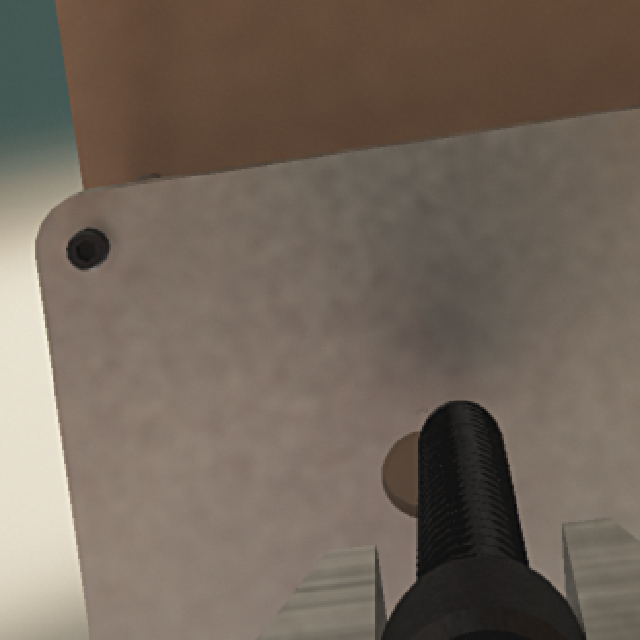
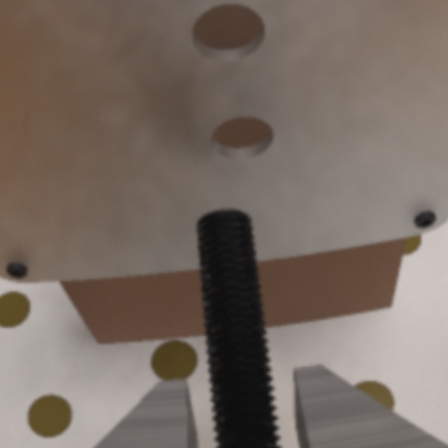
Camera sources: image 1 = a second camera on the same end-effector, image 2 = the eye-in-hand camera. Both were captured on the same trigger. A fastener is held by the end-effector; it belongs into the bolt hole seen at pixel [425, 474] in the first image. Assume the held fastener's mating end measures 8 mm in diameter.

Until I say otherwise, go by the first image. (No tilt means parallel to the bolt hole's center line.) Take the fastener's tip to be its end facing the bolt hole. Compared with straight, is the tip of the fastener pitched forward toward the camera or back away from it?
The tip is pitched back away from the camera.
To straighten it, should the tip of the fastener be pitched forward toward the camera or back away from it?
The tip should be pitched forward toward the camera.
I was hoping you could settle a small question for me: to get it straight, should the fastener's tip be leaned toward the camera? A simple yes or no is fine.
Yes
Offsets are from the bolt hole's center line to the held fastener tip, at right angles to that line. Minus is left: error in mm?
3.5 mm
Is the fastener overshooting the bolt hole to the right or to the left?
right
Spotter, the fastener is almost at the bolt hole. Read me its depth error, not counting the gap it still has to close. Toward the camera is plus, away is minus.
+7.2 mm
